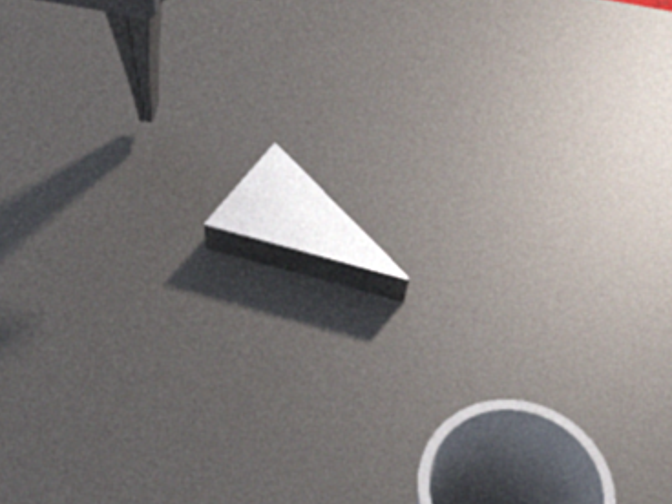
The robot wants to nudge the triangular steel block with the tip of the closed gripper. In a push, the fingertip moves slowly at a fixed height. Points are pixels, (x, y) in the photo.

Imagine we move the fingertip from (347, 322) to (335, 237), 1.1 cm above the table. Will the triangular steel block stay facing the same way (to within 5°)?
No.
